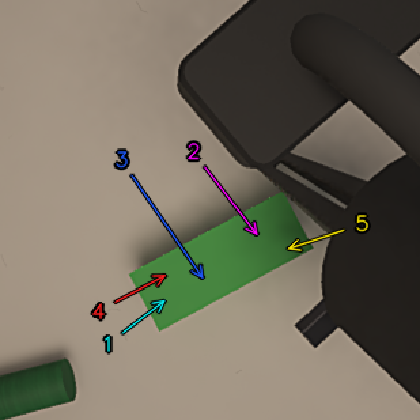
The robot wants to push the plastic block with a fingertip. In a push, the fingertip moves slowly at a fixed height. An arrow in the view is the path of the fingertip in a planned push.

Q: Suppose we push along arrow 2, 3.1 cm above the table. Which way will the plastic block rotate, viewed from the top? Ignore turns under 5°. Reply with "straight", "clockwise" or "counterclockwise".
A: clockwise
